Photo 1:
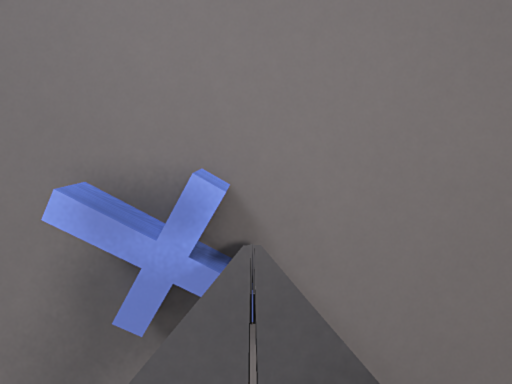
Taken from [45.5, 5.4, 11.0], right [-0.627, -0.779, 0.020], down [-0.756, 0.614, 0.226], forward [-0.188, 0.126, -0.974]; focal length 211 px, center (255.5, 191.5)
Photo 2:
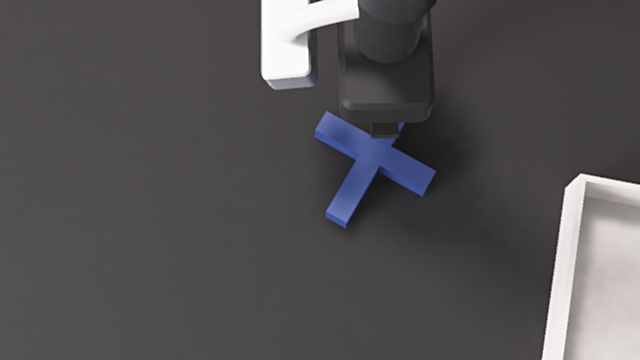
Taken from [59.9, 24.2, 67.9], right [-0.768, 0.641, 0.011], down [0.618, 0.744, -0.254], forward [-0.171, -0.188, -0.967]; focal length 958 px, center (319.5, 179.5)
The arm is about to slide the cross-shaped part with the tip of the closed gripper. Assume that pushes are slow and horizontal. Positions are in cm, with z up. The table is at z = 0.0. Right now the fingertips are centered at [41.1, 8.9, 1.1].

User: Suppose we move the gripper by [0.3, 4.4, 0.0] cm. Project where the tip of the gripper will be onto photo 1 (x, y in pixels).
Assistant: [185, 298]

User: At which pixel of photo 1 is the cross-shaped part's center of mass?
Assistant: [171, 253]

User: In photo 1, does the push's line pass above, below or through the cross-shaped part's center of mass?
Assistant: Below it

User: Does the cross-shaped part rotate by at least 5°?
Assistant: Yes.

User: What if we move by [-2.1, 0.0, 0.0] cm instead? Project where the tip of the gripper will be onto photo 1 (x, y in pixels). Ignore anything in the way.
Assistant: [277, 283]

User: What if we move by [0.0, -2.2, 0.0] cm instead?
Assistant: [287, 229]

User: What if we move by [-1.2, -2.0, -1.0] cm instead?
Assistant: [294, 240]

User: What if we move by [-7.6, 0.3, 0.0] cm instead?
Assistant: [330, 349]
